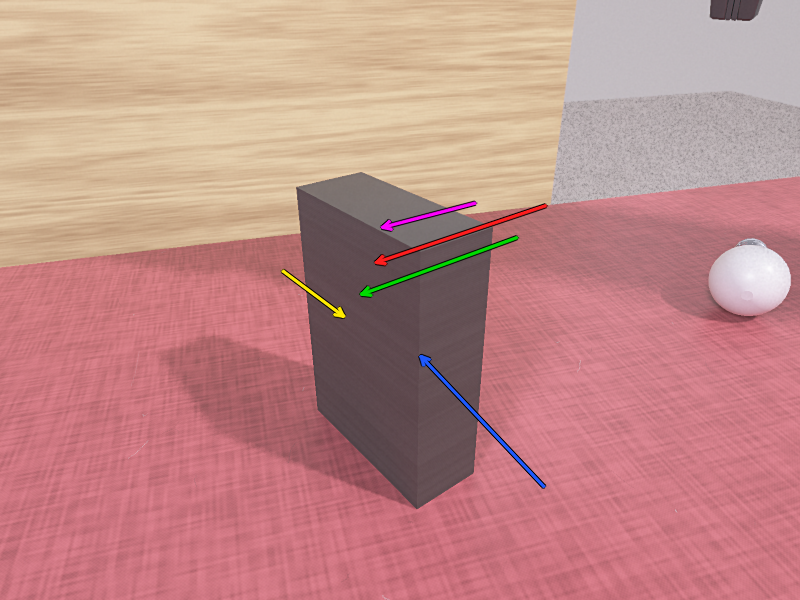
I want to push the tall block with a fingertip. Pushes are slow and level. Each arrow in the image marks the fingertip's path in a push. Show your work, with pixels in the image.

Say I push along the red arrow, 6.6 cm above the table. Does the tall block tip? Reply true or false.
Center of mass: [388, 335]
Path: [545, 205] to [376, 262]
The push is 6.6 cm up, and the edge of the base is 1.1 cm past the center of mass.
Tipping takes table friction over about 0.2, and most tables have more.
Answer: true
